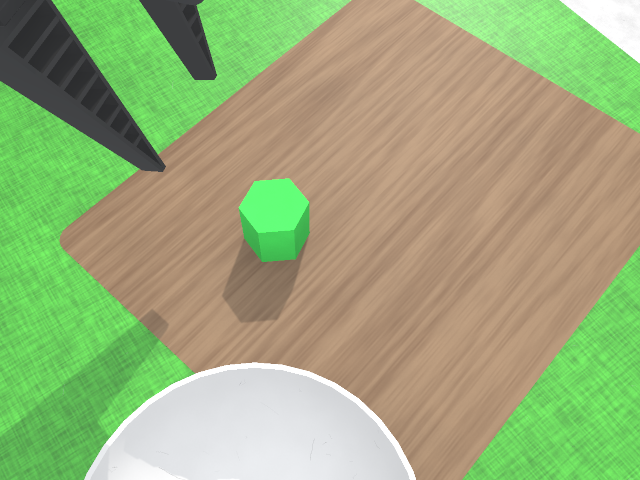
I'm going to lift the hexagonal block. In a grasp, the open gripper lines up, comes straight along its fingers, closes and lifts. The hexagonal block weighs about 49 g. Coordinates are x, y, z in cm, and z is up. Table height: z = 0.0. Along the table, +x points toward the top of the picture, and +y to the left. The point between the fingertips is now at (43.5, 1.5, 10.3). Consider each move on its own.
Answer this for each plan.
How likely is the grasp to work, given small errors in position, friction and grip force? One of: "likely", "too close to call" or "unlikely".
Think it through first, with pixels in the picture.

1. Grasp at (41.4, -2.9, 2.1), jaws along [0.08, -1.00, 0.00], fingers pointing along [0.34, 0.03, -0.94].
Open fingertips: (214, 227) and (314, 220)
Their height above the table: 2.1 cm
Way in: clear.
The fingers overlap it by 2.3 cm from their tips.
Width at the pads: 4.5 cm
Once gripped, the pads press on it head-on.
Weight: about 49 g
Center of mass: (275, 220)
The pads can hold that.
Answer: likely

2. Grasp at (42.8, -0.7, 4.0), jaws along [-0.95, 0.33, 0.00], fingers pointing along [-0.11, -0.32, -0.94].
Open fingertips: (209, 233) and (248, 153)
Their height above the table: 4.0 cm
Way in: clear.
Between the pads: nothing. They close 1.0 cm short of it.
Answer: unlikely

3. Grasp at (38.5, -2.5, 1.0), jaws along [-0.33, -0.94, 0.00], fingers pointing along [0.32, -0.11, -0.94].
Open fingertips: (212, 256) and (306, 286)
Their height above the table: 1.0 cm
Way in: clear.
Between the pads: nothing. They close 0.5 cm to the side of it.
Answer: unlikely
